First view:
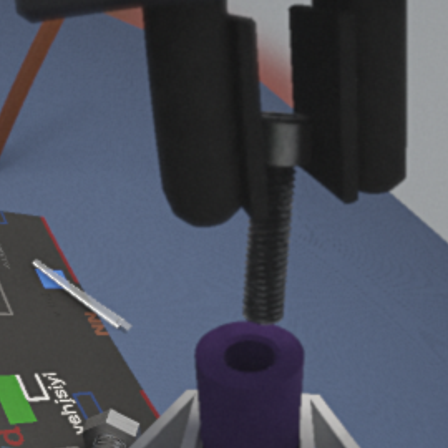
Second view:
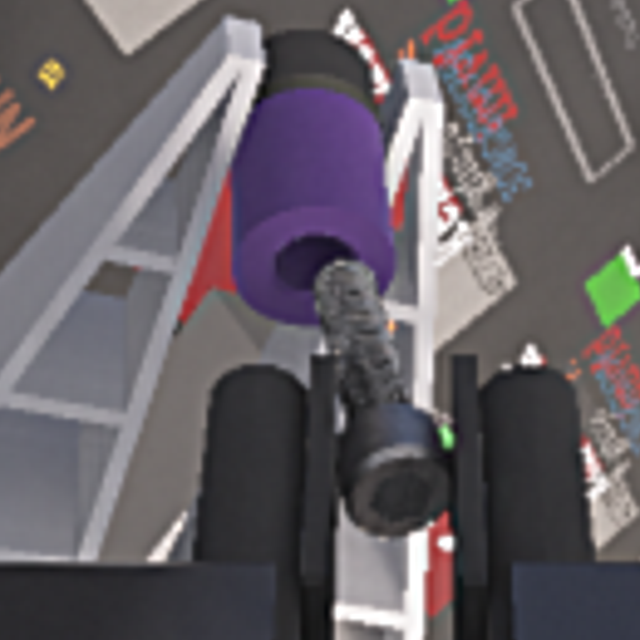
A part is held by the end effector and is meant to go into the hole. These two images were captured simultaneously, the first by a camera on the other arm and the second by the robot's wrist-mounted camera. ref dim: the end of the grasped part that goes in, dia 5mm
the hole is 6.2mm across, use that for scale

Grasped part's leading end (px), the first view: (262, 316)
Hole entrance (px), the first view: (249, 352)
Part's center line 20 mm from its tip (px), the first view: (276, 146)
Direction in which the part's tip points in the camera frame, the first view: [-0.10, 0.96, 0.24]
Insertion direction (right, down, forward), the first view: [-0.08, 0.90, 0.42]
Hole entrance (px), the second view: (314, 267)
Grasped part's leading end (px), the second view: (344, 286)
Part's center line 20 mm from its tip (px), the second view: (391, 462)
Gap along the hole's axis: 4 mm
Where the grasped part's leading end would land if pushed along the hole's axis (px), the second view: (341, 251)
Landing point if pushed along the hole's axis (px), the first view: (262, 341)

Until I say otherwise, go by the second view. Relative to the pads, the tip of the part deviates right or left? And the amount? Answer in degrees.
Left, 11°

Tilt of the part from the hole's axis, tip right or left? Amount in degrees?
Left, 6°

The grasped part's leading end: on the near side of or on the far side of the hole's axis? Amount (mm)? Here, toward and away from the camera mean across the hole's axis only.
Near side, 2 mm

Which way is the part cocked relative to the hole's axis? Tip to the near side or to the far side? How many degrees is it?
Far side, 9°

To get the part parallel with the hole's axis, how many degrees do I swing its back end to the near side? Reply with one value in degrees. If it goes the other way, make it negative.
-9
